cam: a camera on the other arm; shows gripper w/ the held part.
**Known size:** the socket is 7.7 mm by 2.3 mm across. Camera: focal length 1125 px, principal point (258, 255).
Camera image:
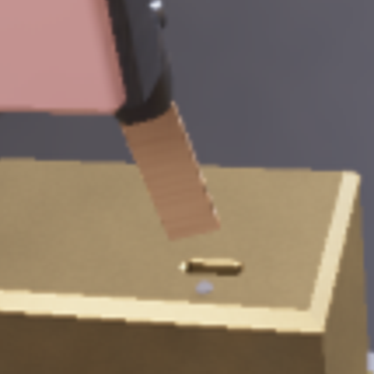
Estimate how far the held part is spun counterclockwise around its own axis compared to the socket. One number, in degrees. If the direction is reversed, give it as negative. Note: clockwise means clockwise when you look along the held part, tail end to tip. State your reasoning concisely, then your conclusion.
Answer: Across its tip, its midline runs from (169, 238) to (221, 226)
Matched to the socket, that would run from (169, 236) to (221, 229)
So it's rolled about 9° counterclockwise
Final answer: 9

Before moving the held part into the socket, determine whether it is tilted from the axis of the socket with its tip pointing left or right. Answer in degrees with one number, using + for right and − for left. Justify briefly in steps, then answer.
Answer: Tip at (195, 232)
10 mm back along its center line: (167, 163)
If it were straight, that would be at (183, 165)
The difference has a component of 15.8 px left
At about 8.66 px/mm, that's 15.8 / 8.66 = 1.8 mm
Its tail end leans asin(1.8 / 10) = 10° that way, so its tip points right
Final answer: 10

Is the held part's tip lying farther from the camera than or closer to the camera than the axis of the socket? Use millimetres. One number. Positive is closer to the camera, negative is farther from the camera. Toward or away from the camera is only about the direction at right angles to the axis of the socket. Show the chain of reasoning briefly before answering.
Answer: Tip at (195, 232), socket at (212, 267)
Gap along the axis ≈ 9.0 mm
Pushed straight in, it lands at (204, 288)
Its miss has a component of 19.3 px closer to the camera
Scale that way ≈ 5.05 px/mm
Offset = 19.3 / 5.05 = 3.8 mm
Final answer: 3.8

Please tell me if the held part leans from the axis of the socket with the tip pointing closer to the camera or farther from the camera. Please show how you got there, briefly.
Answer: Tip at (195, 232)
10 mm back along its center line: (167, 163)
If it were straight, that would be at (183, 165)
The difference has a component of 5.4 px farther from the camera
At about 4.85 px/mm, that's 5.4 / 4.85 = 1.1 mm
Its tail end leans asin(1.1 / 10) = 6° that way, so its tip points closer to the camera
Final answer: closer
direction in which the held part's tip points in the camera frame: [0.29, 0.79, 0.54]
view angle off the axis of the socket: 51 degrees
